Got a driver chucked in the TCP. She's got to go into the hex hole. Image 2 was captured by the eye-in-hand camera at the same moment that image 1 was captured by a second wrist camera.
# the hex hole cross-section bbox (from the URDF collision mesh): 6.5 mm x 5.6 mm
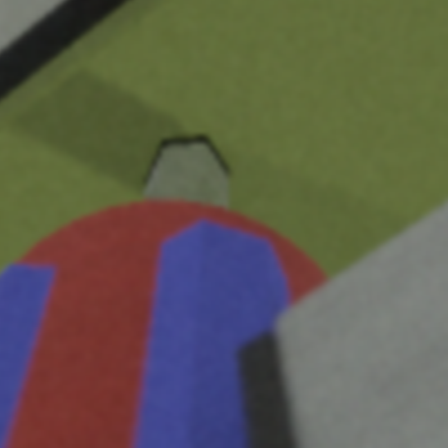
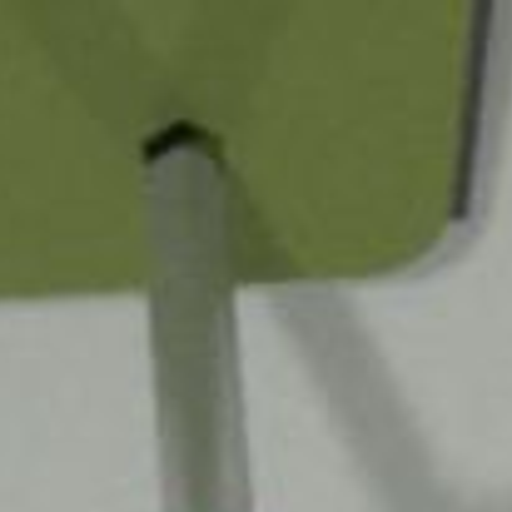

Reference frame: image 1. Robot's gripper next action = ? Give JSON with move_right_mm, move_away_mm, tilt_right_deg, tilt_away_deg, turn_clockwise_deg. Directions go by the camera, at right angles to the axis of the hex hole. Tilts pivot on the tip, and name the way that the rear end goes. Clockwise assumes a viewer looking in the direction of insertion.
{"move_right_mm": 0.0, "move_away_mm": 0.2, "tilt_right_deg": 0, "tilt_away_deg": 0, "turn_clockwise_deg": 0}
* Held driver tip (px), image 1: [187, 180]
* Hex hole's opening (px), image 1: [187, 176]
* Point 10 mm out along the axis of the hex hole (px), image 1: [183, 216]
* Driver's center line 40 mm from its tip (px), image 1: [166, 383]
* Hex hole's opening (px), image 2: [183, 160]
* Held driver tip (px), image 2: [182, 180]
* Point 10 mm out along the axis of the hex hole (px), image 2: [191, 261]
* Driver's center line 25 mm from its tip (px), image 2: [202, 448]
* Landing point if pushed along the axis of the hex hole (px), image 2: [181, 162]
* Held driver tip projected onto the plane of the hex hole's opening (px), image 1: [188, 173]
